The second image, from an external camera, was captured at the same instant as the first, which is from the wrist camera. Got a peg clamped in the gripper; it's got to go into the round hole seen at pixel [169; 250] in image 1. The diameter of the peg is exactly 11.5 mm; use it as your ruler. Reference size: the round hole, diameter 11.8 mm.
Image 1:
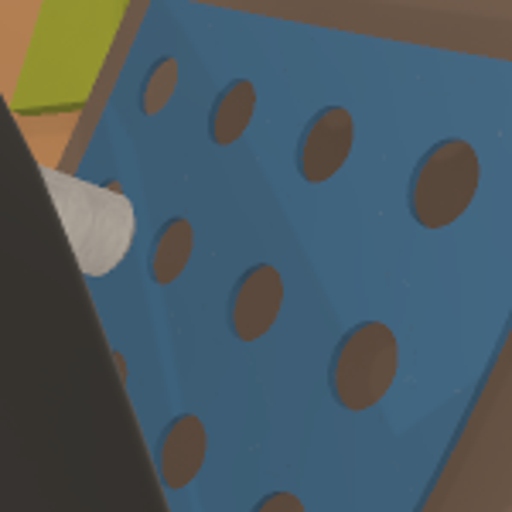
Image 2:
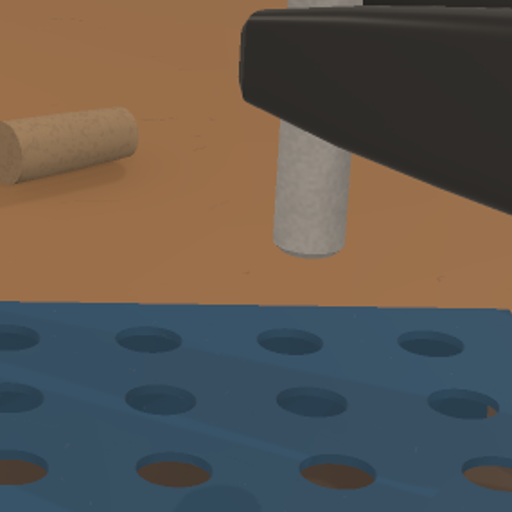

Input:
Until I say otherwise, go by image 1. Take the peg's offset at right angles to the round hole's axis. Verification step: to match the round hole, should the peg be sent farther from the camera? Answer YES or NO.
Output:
YES
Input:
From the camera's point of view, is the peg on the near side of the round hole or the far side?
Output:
The near side.
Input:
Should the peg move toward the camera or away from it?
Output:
away
